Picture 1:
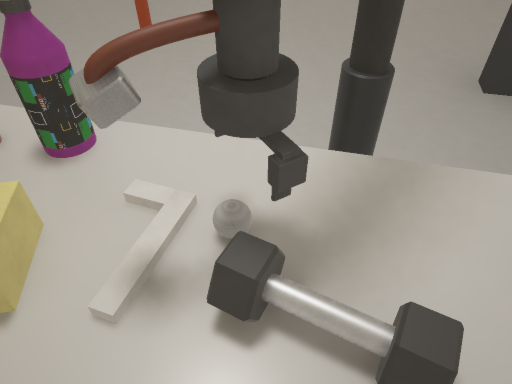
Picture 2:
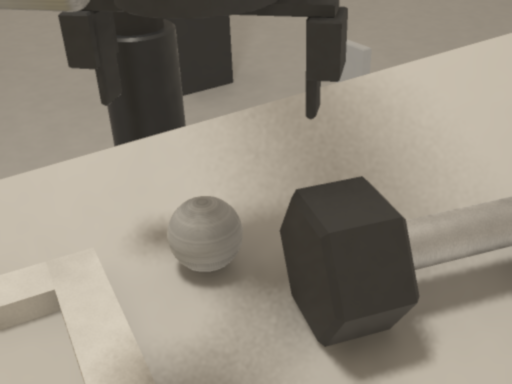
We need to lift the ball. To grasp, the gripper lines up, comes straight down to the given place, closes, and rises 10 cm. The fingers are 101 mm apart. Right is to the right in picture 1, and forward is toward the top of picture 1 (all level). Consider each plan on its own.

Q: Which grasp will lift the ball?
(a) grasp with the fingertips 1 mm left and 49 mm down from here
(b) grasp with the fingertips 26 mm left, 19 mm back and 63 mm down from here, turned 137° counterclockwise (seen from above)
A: (b)

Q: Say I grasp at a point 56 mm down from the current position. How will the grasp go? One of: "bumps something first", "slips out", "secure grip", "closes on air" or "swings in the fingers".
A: slips out

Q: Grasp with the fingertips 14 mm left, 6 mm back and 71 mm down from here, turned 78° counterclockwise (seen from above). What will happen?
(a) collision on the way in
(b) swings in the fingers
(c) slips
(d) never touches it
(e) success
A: e

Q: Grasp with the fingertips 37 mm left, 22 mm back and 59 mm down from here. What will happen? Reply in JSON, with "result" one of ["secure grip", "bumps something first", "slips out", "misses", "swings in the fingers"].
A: {"result": "bumps something first"}

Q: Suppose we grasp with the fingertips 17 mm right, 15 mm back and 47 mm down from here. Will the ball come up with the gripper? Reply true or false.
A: false

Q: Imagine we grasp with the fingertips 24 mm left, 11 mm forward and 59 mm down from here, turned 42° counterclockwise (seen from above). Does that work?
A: No.

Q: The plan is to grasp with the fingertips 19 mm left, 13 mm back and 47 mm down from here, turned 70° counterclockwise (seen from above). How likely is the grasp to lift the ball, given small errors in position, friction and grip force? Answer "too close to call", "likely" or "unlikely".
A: unlikely

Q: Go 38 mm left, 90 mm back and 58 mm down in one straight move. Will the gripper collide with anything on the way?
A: Yes
